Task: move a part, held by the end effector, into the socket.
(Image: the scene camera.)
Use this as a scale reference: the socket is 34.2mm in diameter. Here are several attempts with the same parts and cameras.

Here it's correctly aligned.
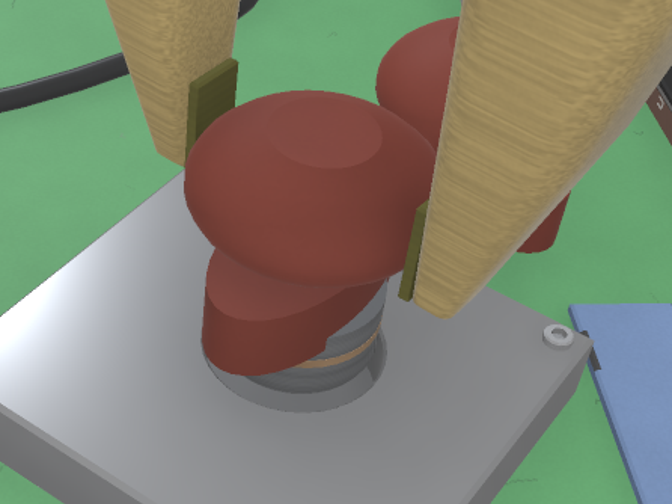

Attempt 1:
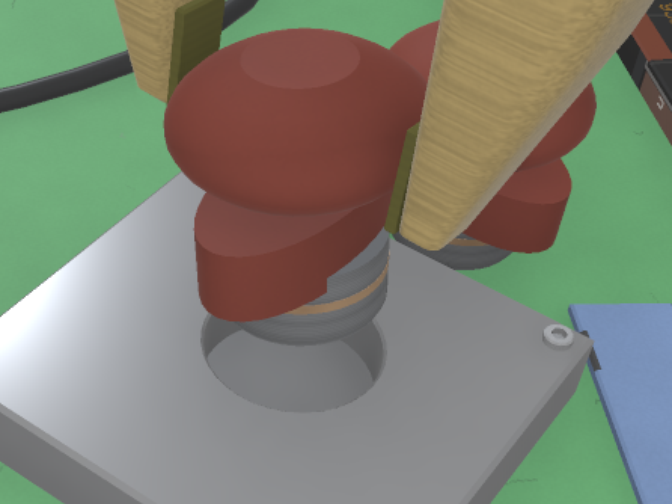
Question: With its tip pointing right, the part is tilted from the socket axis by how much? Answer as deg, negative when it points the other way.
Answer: 7
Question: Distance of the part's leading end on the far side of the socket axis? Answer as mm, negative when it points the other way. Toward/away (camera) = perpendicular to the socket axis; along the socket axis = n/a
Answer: -0.9
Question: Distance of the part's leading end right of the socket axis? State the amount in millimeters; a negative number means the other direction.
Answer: 0.3
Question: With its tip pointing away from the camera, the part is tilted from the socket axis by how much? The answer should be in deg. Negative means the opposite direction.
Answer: -4
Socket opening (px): [293, 342]
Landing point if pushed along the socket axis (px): [294, 345]
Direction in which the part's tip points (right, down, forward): [0.06, 0.75, 0.65]

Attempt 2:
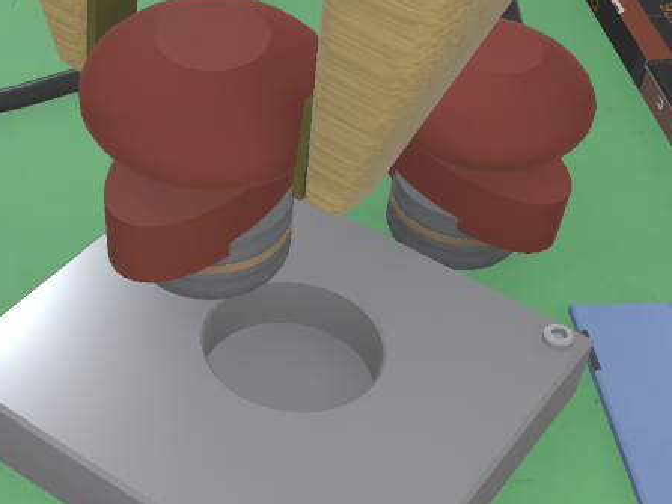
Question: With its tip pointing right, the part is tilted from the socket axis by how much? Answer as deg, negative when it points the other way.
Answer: 2
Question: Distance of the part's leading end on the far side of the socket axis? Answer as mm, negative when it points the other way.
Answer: 11.8
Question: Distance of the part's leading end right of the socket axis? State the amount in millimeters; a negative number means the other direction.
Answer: -17.8
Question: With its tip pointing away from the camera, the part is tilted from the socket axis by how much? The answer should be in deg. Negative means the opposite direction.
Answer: 3
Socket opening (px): [293, 342]
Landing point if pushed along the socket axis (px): [206, 289]
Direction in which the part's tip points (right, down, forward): [0.00, 0.66, 0.76]

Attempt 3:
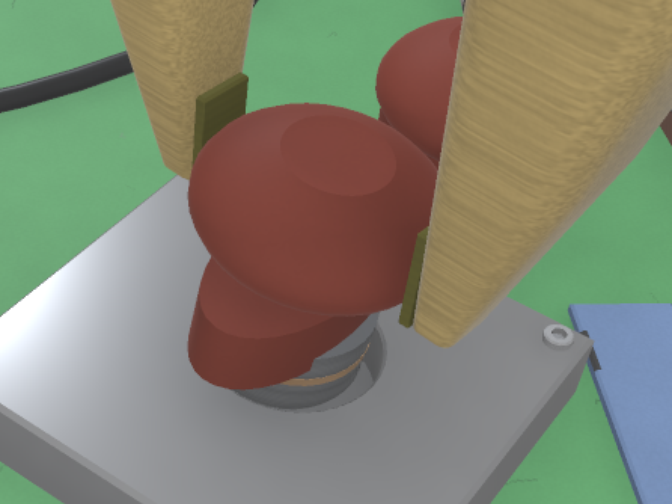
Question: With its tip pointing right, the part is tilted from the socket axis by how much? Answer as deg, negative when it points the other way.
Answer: -6
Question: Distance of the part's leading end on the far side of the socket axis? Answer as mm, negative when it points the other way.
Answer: -4.3
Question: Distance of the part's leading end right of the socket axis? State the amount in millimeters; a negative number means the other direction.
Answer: -2.6
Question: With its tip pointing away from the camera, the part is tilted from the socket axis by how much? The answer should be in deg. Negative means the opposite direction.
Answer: 2
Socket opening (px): [293, 342]
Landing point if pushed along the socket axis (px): [278, 356]
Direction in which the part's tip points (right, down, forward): [-0.15, 0.64, 0.75]

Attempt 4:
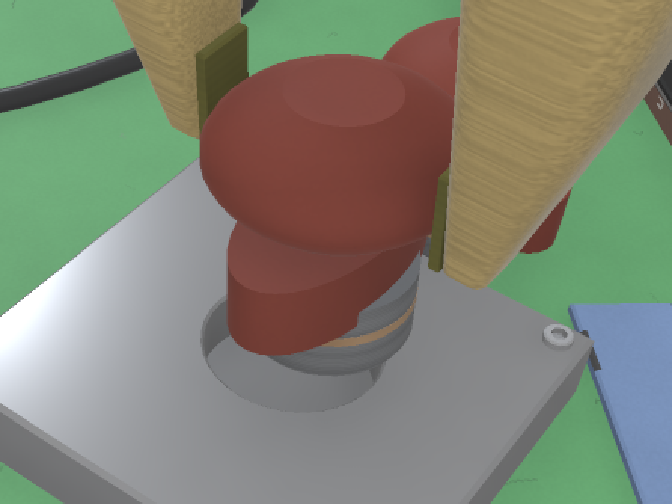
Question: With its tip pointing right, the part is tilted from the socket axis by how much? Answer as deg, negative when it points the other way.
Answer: 4
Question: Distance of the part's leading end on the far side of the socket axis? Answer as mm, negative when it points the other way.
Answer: -6.0
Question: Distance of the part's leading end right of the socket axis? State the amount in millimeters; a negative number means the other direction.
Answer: 5.3
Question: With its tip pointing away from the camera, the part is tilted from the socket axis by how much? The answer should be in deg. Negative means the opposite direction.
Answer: -1
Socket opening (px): [293, 342]
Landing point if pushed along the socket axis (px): [318, 369]
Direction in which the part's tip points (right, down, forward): [0.01, 0.72, 0.70]

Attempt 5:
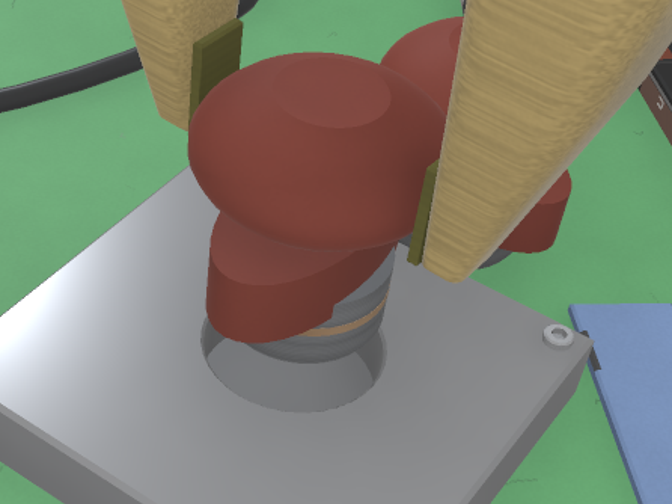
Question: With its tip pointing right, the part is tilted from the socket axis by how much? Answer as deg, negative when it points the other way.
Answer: 0
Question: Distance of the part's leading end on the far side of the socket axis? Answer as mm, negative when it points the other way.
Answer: 0.4
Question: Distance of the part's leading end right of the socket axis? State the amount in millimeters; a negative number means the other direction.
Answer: 0.2
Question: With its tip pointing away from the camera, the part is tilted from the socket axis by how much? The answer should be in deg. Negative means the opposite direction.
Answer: 0
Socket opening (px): [293, 342]
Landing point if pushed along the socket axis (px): [295, 340]
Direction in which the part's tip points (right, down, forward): [-0.05, 0.69, 0.72]

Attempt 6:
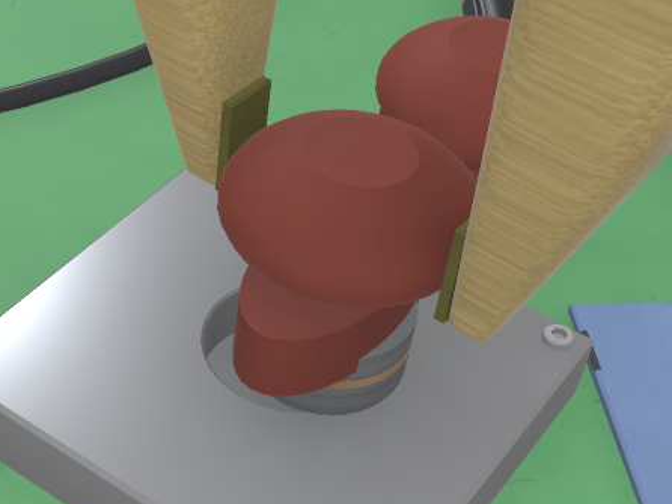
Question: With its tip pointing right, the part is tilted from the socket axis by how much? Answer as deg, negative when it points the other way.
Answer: -1
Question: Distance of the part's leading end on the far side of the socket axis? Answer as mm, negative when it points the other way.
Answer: -3.3
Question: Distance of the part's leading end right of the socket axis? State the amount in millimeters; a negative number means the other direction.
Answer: 5.8
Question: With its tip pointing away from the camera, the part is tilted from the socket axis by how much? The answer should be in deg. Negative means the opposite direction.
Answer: -1
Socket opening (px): [293, 342]
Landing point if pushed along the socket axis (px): [322, 359]
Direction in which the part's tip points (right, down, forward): [-0.06, 0.70, 0.71]
